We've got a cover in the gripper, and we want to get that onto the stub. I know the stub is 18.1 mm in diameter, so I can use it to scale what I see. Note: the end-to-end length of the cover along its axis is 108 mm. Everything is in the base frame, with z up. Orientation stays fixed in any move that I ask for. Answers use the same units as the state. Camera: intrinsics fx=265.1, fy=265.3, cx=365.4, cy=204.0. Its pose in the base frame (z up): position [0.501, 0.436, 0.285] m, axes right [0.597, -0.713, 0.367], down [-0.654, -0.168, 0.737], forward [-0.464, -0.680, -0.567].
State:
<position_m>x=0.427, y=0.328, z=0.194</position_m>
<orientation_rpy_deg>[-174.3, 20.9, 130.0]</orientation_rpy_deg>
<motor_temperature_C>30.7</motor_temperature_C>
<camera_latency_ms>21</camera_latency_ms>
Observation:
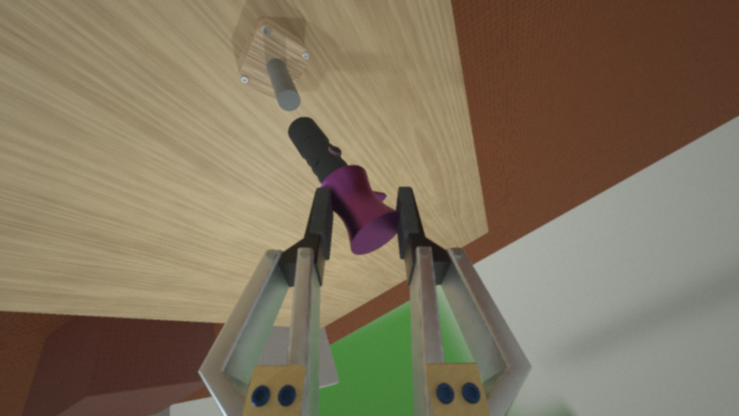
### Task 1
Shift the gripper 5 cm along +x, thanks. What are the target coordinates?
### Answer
x=0.477, y=0.328, z=0.194
